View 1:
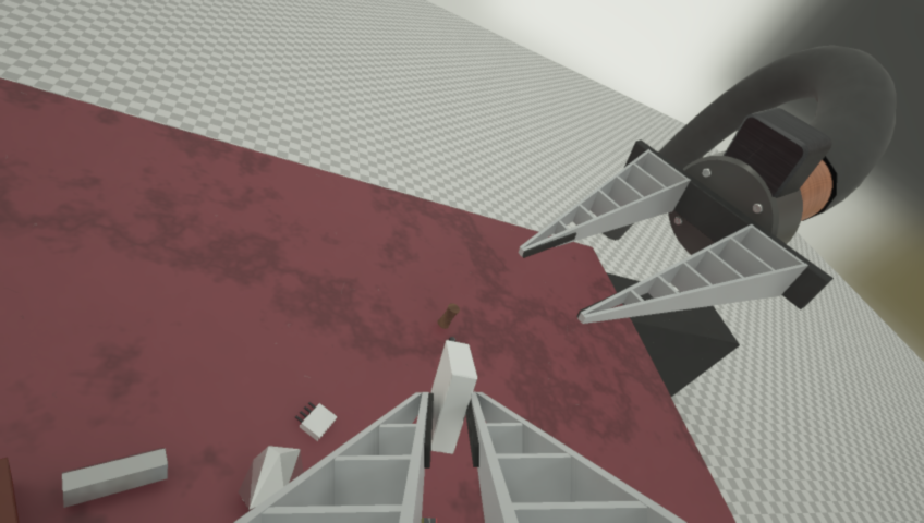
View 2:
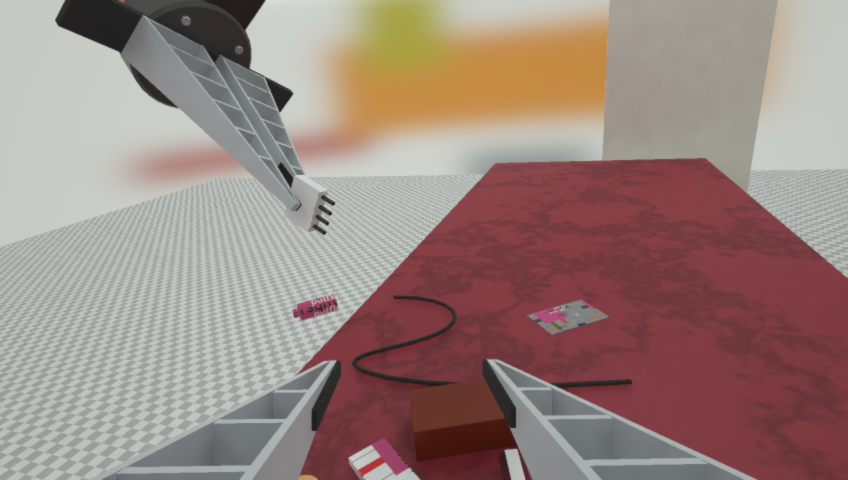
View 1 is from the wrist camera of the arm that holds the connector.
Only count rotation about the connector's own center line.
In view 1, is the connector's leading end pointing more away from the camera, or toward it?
Away
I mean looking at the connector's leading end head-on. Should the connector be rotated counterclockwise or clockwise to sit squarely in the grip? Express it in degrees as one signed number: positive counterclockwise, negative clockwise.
-15
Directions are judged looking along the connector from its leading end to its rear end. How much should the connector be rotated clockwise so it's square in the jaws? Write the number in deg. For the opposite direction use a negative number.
15
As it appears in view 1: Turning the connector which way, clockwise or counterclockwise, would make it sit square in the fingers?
Counterclockwise
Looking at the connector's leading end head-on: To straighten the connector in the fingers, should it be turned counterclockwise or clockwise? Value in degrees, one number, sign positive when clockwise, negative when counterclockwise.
15
